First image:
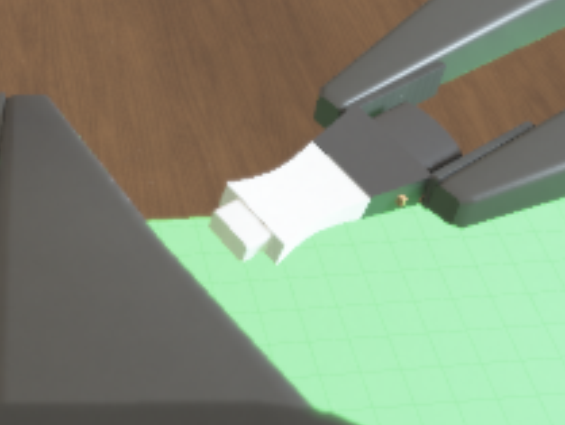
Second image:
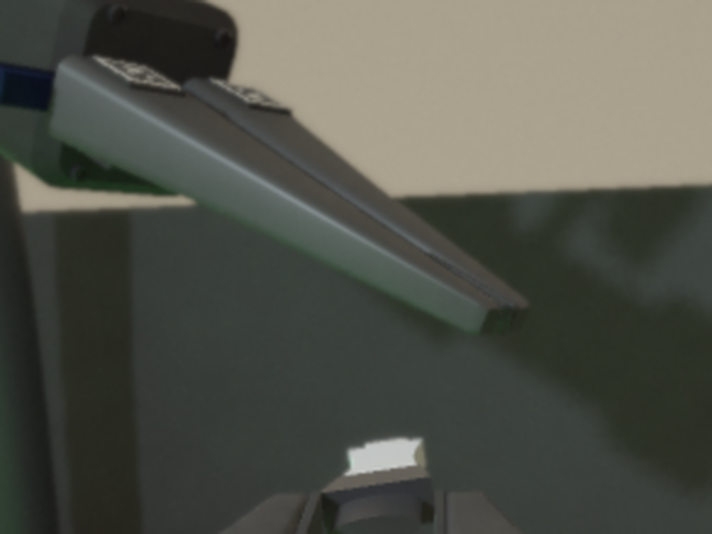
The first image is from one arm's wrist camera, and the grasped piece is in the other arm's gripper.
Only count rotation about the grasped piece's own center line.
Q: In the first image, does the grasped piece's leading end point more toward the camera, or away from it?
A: Toward

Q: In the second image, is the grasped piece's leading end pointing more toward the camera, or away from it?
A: Away

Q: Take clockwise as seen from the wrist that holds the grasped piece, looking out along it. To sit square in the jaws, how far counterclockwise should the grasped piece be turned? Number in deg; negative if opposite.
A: -8.2
